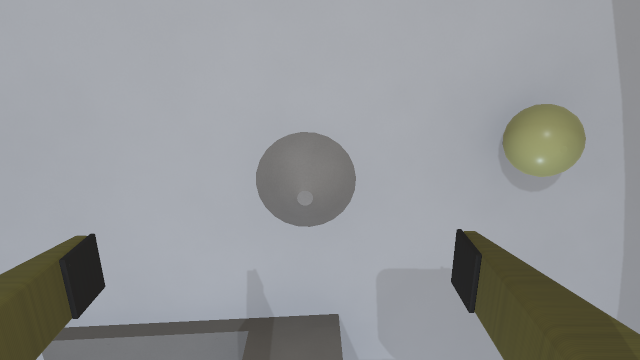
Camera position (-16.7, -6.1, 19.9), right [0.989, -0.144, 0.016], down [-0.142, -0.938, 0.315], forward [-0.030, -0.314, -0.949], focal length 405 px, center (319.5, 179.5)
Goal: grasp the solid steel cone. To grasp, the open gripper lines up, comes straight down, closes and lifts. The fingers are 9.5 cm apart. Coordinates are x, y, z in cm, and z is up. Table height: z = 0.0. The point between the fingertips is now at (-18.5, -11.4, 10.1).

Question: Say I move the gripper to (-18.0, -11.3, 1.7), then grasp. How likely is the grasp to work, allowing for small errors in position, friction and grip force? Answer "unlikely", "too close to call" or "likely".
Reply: unlikely
